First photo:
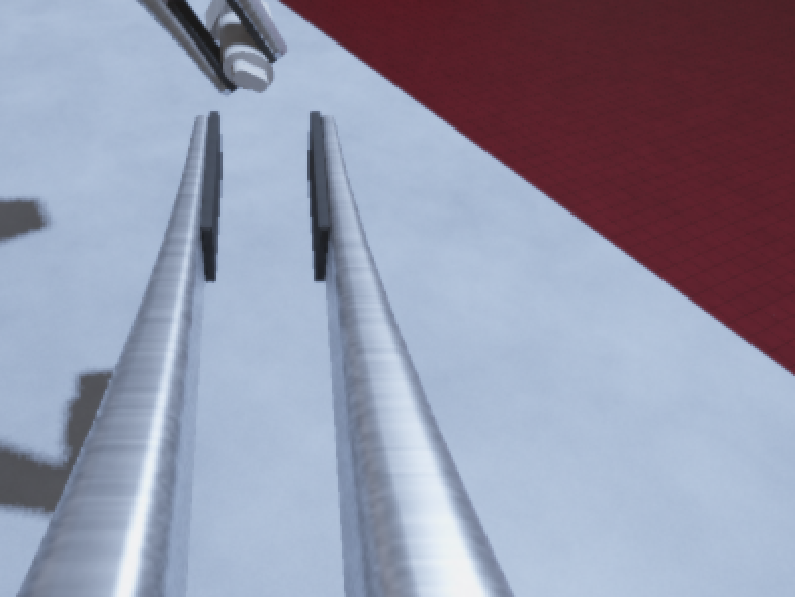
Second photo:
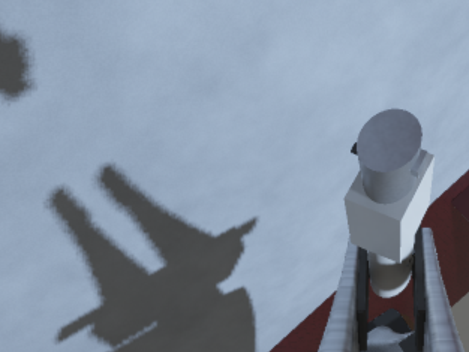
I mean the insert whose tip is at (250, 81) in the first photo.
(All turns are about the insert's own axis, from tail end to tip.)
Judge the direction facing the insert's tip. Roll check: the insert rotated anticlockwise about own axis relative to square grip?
yes

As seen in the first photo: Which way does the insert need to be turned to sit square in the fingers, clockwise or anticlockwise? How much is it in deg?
clockwise, 25 degrees

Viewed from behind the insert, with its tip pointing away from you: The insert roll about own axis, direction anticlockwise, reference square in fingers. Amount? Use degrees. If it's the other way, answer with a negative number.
-25

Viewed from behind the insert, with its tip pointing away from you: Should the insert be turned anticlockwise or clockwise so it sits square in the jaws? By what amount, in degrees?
anticlockwise, 25 degrees
